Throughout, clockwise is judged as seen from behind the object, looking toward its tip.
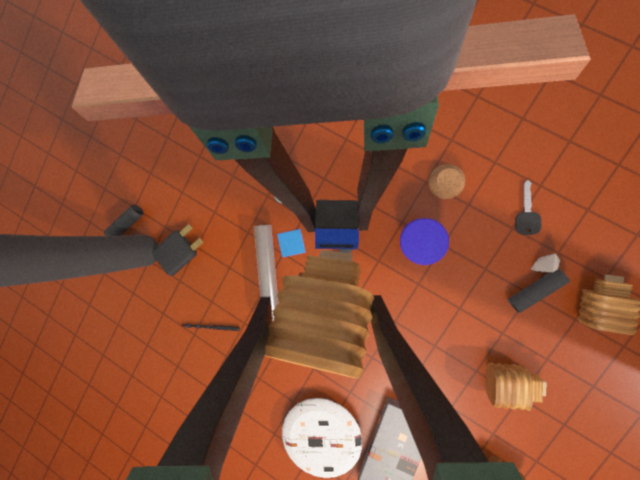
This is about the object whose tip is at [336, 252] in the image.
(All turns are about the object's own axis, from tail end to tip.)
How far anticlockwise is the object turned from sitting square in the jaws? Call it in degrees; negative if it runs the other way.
12
